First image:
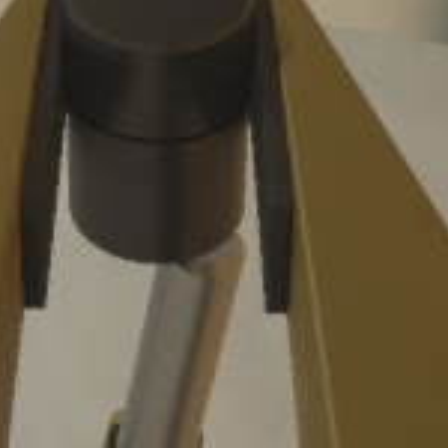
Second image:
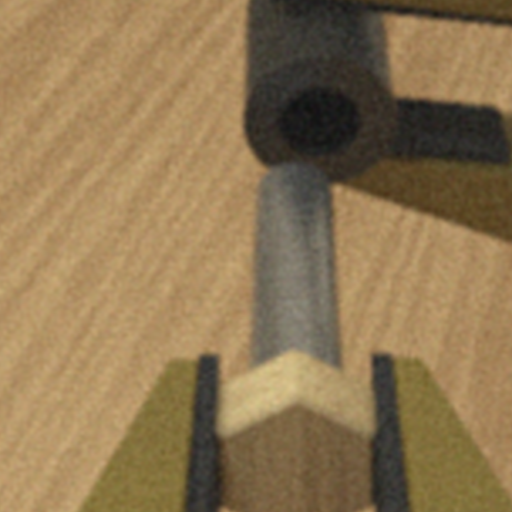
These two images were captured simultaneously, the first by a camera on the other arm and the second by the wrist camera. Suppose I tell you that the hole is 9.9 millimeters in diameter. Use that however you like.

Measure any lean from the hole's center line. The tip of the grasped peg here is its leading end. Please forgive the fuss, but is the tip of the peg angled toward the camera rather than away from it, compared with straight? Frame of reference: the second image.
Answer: No

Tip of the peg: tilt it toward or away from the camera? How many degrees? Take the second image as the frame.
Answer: Toward, 9°

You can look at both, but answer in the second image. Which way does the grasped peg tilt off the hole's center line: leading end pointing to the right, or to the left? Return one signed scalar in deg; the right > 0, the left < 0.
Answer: 0

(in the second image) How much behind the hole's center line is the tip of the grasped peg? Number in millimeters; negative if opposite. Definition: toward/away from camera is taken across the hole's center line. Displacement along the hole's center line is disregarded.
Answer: 4.9

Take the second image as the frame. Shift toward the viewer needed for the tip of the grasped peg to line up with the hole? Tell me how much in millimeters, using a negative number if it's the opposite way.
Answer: 4.9
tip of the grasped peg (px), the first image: (206, 237)
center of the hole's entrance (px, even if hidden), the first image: (156, 198)
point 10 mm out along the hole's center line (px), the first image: (155, 271)
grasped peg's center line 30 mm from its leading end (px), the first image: (161, 426)
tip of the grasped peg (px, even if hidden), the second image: (293, 194)
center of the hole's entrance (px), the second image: (319, 122)
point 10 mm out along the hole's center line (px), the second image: (322, 171)
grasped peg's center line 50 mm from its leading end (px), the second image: (296, 456)
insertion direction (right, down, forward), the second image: [0.00, -0.53, 0.85]
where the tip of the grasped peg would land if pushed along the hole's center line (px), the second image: (293, 157)
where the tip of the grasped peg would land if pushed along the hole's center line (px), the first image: (207, 183)

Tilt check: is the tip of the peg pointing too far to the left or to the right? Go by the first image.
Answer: right
